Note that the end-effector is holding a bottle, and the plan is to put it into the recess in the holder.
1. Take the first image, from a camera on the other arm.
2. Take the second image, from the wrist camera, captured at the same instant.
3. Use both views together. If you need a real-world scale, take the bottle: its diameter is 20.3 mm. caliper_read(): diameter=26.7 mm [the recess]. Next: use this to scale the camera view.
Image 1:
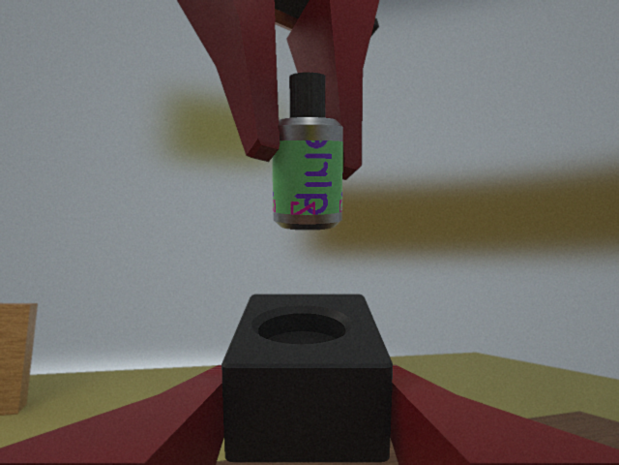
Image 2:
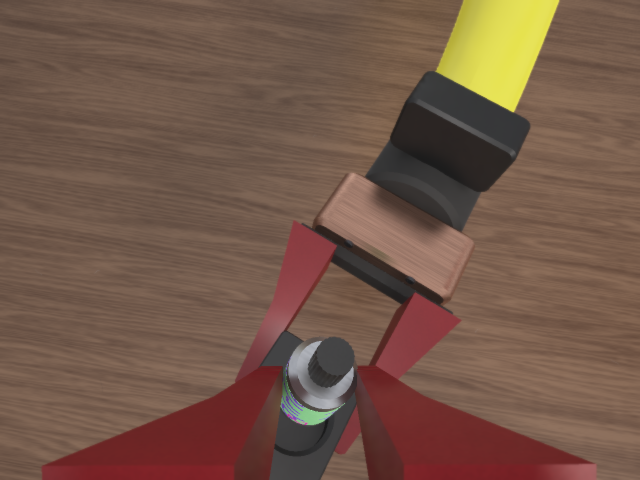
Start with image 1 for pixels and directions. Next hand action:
It's lined up and straight, so slide it straight in.
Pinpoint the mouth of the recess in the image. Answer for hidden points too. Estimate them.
(301, 322)
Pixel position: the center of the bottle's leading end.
(307, 225)
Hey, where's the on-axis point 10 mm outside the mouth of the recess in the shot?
(301, 290)
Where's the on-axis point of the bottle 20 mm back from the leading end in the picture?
(307, 157)
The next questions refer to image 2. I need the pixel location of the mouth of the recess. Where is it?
(296, 413)
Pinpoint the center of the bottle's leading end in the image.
(305, 395)
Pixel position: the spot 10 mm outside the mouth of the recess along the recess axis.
(301, 407)
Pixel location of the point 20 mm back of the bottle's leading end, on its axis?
(317, 379)
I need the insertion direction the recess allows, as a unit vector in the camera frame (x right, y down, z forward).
[-0.21, 0.54, 0.82]
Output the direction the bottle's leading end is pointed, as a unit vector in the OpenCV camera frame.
[-0.21, 0.54, 0.82]
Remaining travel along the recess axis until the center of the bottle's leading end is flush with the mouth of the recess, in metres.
0.030 m
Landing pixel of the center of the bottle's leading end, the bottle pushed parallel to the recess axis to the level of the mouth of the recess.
(291, 413)
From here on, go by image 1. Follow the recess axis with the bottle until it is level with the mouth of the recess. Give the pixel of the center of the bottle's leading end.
(307, 321)
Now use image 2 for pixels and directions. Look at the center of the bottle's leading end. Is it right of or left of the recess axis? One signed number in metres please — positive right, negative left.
-0.002
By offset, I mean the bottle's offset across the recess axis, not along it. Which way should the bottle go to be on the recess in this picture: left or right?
right
